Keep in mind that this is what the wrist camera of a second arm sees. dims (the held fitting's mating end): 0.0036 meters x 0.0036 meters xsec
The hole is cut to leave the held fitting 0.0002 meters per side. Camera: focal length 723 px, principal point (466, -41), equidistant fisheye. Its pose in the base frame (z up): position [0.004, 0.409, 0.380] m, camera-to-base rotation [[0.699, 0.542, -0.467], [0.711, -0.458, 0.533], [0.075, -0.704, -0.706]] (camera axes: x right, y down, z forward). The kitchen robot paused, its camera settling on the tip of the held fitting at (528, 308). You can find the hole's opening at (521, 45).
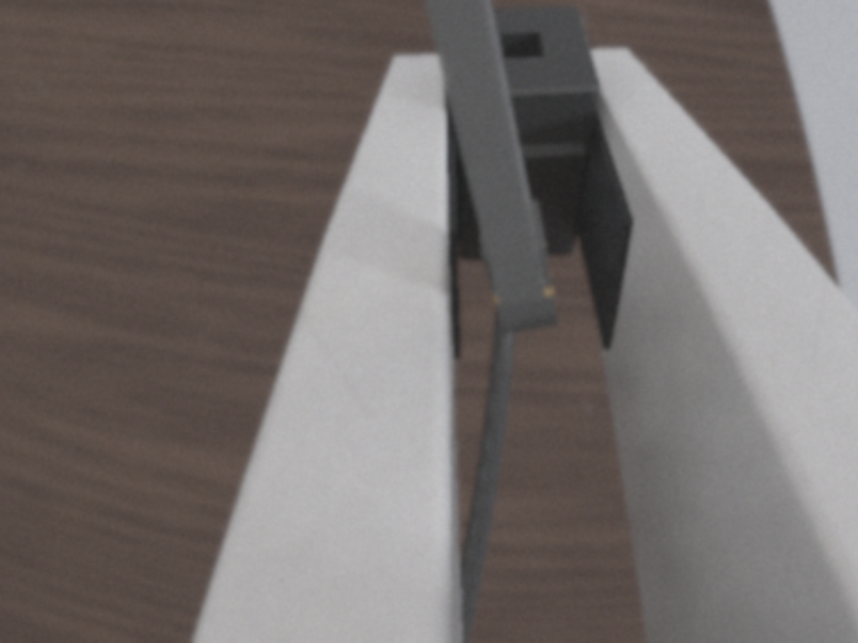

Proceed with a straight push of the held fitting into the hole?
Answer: Not yet. Swing the held fitting's rear end 10 degrees to the right, pivoting on its leading end. Shift the held fitting 2 mm to the left and 31 mm away from the viewer. Then slide it straight in.
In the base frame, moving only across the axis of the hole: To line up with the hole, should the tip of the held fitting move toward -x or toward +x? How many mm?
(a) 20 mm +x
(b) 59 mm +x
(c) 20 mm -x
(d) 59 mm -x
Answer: c
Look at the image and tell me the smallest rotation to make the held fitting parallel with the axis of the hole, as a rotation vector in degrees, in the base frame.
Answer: [-6, 7, -2]
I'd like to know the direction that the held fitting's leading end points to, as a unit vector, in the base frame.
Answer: [0.35, 0.00, -0.94]
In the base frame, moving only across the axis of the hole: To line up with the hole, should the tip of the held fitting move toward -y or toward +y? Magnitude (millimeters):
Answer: +y, 22 mm
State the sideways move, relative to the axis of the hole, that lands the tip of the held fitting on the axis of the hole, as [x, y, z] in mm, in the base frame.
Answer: [-20.1, 22.4, -7.2]
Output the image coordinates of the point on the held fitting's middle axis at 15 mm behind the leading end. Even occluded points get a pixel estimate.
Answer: (495, 161)
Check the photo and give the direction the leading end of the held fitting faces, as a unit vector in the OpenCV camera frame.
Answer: [0.17, 0.85, 0.50]
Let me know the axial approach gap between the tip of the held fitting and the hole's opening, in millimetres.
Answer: 2 mm
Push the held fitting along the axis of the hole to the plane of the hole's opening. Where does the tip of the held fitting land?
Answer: (527, 320)
